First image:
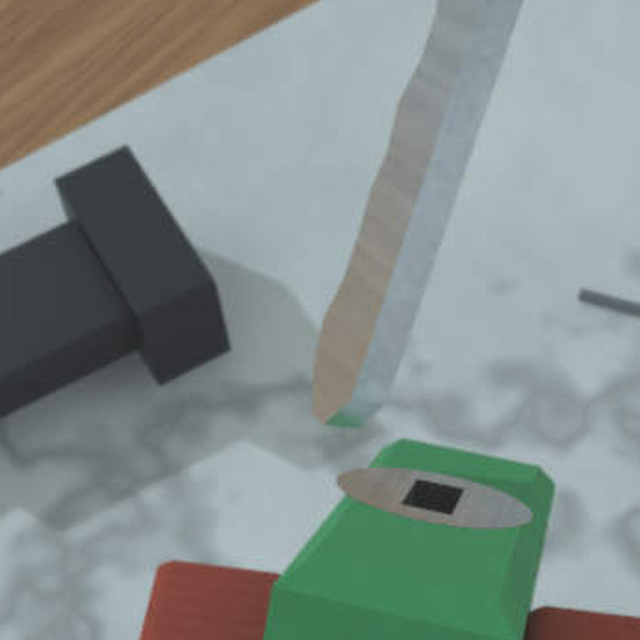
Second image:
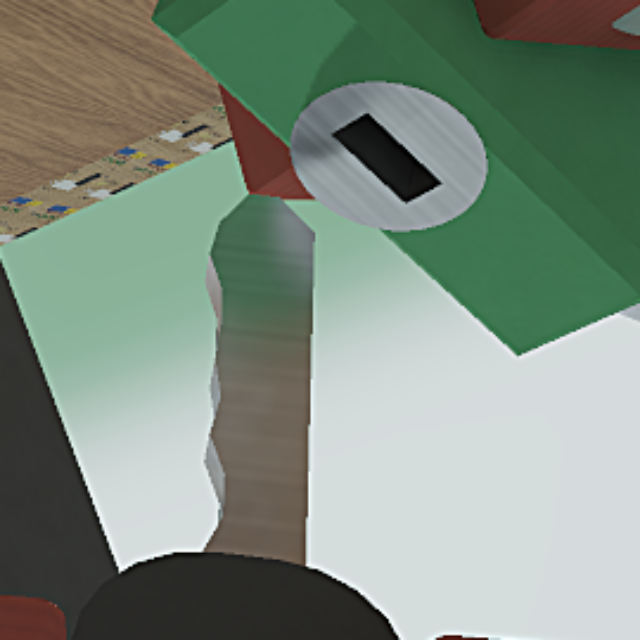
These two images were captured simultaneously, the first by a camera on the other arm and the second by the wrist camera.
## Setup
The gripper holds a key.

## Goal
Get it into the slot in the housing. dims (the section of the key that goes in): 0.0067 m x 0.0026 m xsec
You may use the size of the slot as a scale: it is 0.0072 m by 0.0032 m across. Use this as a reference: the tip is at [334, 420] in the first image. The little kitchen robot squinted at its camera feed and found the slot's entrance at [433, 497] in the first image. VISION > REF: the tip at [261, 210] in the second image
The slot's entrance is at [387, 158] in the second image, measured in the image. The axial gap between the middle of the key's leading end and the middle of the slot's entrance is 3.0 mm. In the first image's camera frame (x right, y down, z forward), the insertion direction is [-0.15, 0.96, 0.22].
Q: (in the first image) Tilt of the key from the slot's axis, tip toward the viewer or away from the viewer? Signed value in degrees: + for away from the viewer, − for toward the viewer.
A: 8
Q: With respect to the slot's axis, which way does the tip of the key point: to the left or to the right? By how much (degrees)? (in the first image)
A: 8° left
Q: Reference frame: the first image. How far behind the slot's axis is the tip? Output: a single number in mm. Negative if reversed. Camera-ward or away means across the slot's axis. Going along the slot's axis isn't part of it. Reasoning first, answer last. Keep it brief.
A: The first image: tip at [334, 420], slot at [433, 497]
The second image: tip at [261, 210], slot at [387, 158]
Let g be the gap along the axis, d the offset away from the first image's camera, and s the offset to the right in the first image
s ≈ -7.2 mm
In the first image it looks 3.8 mm out along the axis: 0.97 g + 0.25 d + 0.01 s = 3.8
In the second image it looks -6.9 mm across the axis (right is positive): -0.87 d + 0.49 s = -6.9
Solving: g = 3.0 mm, d = 3.9 mm
So: 3.9
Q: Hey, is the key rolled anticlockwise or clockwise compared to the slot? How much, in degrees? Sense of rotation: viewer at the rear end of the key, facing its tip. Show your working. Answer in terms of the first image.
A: Across its tip, its midline runs from [317, 418] to [351, 422]
Matched to the slot, that would run from [316, 413] to [353, 426]
So it's rolled about 38° anticlockwise
So: 38° anticlockwise
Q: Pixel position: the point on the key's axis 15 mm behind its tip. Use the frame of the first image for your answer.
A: [403, 209]
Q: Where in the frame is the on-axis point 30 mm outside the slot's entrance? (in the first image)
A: [521, 22]
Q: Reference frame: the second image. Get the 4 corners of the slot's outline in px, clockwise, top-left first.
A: [330, 133], [367, 111], [443, 183], [405, 203]
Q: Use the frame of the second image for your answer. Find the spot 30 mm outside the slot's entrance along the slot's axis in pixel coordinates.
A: [282, 520]
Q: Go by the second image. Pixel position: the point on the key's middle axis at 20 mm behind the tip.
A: [249, 439]
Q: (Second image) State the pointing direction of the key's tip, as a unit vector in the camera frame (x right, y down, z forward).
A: [0.13, -0.75, 0.65]
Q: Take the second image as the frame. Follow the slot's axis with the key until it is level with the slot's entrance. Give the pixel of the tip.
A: [272, 179]
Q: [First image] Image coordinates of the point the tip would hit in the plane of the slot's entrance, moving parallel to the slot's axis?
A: [327, 463]
